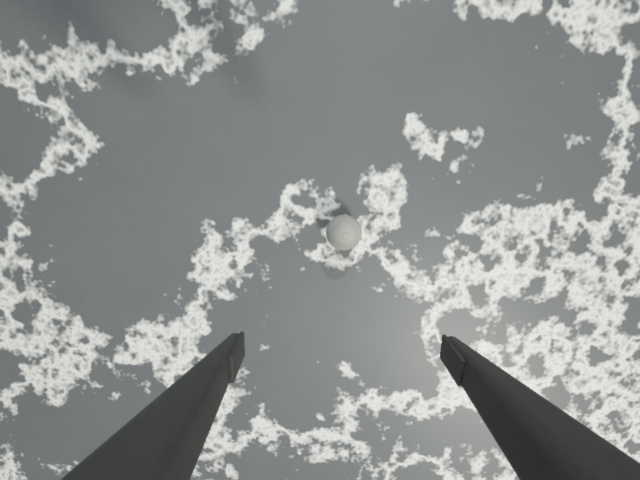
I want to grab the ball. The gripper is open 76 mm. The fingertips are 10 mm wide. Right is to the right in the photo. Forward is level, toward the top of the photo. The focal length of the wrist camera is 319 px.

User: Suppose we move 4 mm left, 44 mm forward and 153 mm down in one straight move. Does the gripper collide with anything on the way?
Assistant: No

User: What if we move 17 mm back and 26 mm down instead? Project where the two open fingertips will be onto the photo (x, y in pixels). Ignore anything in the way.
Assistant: (259, 345) and (417, 348)

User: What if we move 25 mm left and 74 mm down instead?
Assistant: (231, 278) and (355, 280)

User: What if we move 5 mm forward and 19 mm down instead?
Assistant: (254, 310) and (425, 312)

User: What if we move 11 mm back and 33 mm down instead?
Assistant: (260, 328) and (413, 330)

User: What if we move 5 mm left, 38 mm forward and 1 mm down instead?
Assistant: (225, 247) and (433, 250)

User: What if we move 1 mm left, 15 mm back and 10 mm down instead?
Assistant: (250, 362) and (427, 364)

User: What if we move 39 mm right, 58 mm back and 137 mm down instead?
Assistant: (331, 318) and (420, 320)

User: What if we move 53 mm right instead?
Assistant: (381, 343) and (577, 345)
